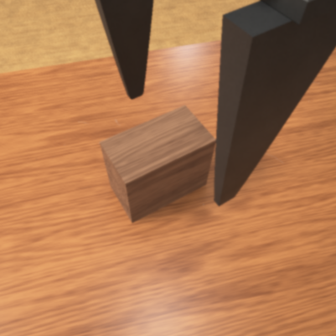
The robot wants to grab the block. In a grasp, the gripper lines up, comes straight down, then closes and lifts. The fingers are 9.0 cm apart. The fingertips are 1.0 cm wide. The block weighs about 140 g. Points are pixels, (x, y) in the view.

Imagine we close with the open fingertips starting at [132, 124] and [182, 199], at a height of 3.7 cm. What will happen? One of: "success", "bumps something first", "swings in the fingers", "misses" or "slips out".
success
